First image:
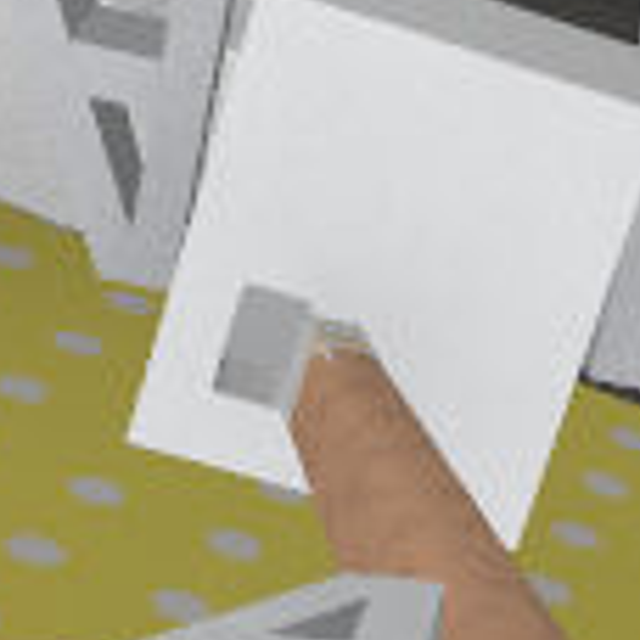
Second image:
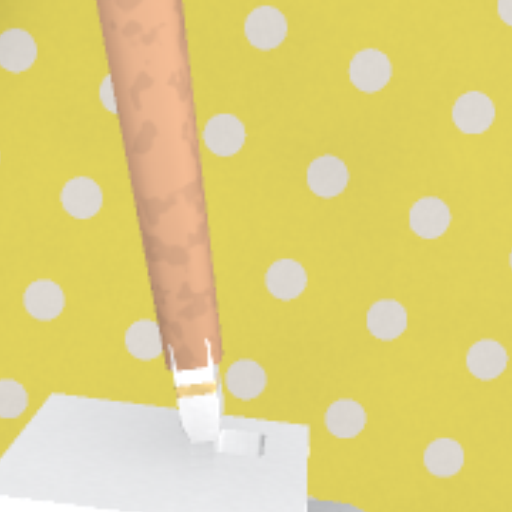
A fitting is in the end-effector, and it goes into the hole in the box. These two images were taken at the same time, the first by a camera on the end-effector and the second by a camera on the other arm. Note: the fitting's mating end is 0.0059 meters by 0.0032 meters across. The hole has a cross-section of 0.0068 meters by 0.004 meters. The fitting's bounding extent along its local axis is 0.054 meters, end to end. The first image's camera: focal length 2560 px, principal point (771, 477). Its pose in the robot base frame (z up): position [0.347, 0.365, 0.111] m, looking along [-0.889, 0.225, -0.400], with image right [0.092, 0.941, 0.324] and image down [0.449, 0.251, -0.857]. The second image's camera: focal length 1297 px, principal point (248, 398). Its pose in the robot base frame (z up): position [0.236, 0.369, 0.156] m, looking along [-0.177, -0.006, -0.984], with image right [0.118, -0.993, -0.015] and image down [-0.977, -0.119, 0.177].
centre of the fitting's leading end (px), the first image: (314, 355)
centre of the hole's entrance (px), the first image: (262, 347)
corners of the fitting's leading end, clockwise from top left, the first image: (304, 318), (343, 325), (323, 392), (284, 386)
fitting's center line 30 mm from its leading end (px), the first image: (444, 614)
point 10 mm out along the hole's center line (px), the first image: (250, 410)
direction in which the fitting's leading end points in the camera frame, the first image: [-0.35, -0.44, 0.83]
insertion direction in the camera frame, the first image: [-0.12, -0.38, 0.92]
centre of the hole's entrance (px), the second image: (239, 442)
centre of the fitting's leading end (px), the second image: (206, 434)
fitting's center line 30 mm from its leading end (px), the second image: (149, 62)
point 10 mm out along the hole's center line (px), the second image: (254, 325)
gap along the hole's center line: 0.5 mm
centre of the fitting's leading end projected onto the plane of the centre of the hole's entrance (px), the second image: (205, 439)
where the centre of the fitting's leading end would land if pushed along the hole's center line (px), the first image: (314, 353)

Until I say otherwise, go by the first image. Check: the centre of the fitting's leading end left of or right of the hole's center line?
right

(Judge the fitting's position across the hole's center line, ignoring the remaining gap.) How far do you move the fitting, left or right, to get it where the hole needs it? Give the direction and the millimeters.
2.9 mm left

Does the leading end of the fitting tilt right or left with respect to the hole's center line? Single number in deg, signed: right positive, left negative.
-14

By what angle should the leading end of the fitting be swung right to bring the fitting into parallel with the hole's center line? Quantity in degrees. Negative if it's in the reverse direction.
14

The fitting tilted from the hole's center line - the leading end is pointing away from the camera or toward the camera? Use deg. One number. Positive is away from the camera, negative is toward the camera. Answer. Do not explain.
-2

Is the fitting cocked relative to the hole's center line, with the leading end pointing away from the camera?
no

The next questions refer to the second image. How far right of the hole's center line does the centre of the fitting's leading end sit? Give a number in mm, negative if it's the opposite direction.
-2.8

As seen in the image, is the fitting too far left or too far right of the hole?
Too far left
